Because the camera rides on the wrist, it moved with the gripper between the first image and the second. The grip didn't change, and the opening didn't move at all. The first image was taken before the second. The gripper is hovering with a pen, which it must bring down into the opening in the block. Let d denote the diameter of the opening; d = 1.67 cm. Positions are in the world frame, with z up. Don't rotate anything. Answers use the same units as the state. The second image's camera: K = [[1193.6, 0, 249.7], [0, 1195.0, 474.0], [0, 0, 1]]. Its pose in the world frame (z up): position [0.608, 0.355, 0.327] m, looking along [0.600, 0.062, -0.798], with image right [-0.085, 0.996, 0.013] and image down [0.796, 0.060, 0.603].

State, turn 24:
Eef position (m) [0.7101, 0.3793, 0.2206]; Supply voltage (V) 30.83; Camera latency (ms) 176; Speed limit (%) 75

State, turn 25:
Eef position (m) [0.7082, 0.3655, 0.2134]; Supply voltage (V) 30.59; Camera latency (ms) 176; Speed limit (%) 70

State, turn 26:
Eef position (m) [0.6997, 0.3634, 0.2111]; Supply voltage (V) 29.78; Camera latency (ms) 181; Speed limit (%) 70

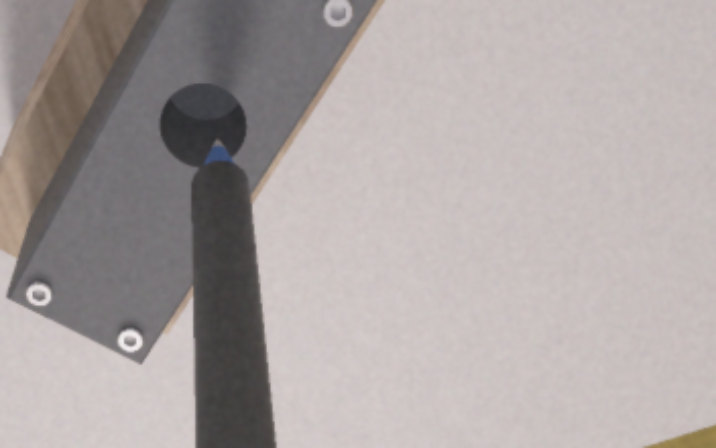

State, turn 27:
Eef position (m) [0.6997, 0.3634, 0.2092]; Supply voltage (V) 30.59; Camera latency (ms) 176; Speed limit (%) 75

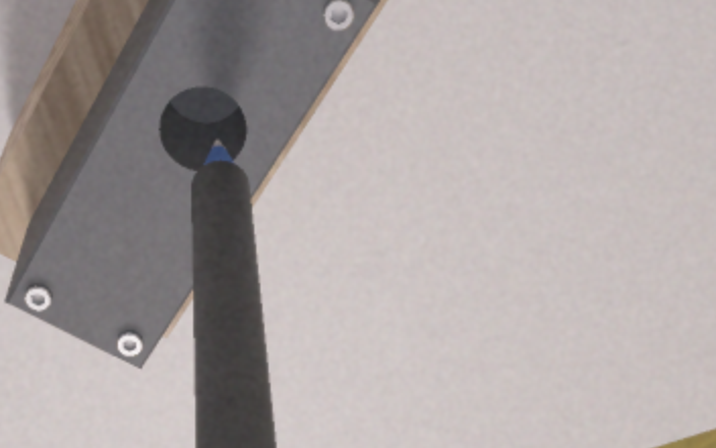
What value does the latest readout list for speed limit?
75%

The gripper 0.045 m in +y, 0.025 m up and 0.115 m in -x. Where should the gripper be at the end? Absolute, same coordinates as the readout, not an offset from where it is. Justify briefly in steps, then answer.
Now at [0.6997, 0.3634, 0.2092]
Move by [-0.1150, 0.0450, 0.0250]
x: 0.6997 - 0.1150 = 0.5847
y: 0.3634 + 0.0450 = 0.4084
z: 0.2092 + 0.0250 = 0.2342
So: [0.5847, 0.4084, 0.2342]
